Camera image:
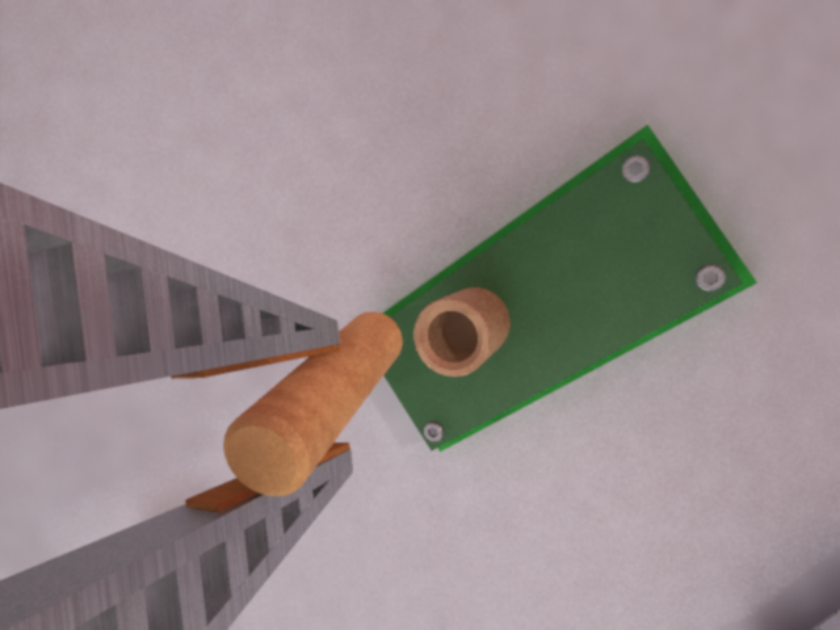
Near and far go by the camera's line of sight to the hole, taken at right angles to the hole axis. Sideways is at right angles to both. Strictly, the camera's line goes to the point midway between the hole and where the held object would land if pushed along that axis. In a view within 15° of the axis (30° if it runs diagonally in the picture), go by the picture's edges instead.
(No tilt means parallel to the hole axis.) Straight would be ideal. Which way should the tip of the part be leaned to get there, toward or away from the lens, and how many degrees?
Toward the lens, 4°

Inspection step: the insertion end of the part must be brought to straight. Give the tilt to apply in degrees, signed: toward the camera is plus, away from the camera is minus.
4°

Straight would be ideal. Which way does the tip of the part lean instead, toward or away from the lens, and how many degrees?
Away from the lens, 4°

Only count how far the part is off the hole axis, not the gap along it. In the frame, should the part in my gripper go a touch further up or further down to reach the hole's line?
down

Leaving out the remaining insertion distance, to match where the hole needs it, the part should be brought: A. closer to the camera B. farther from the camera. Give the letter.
A

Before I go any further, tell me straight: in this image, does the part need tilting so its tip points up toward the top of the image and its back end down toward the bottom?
No

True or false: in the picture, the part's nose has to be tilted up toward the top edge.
False

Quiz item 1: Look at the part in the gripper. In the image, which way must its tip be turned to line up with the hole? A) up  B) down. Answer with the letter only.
B
